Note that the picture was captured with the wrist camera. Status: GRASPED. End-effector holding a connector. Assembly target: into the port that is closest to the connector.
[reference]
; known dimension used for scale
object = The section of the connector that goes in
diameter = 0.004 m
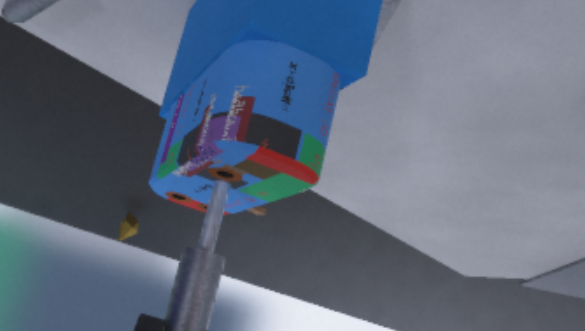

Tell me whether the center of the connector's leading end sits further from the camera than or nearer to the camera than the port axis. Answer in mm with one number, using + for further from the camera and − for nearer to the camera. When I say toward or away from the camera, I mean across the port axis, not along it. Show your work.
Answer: Tip at (223, 181), port at (225, 174)
Gap along the axis ≈ 2.4 mm
Pushed straight in, it lands at (225, 172)
Its miss has a component of 2.3 px nearer to the camera
Scale that way ≈ 1.38 px/mm
Offset = 2.3 / 1.38 = 1.7 mm
=> -1.7
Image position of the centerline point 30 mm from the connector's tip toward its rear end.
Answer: (191, 303)
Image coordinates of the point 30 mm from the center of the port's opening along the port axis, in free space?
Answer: (194, 293)
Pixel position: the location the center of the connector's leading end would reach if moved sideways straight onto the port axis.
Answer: (222, 183)
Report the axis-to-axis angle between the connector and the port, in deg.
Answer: 2 degrees
